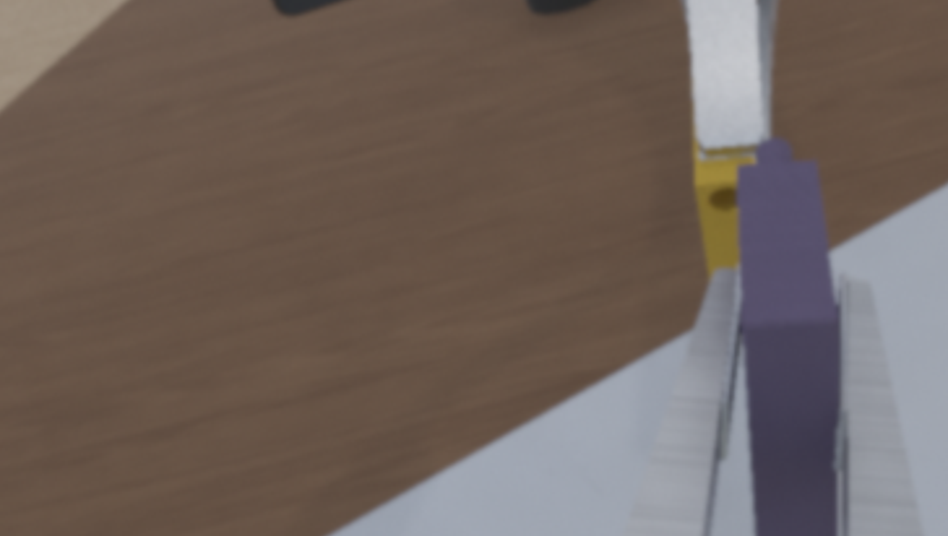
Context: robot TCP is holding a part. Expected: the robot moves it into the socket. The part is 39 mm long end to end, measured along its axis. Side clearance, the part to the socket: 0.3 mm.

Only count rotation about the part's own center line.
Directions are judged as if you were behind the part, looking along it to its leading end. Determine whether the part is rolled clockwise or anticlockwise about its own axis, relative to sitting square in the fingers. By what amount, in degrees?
anticlockwise, 4°
